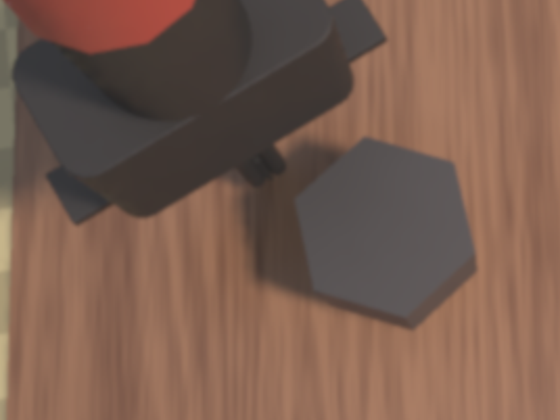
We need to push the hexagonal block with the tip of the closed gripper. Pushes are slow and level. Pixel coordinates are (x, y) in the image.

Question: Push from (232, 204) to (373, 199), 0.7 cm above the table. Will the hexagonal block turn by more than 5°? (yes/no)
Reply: yes
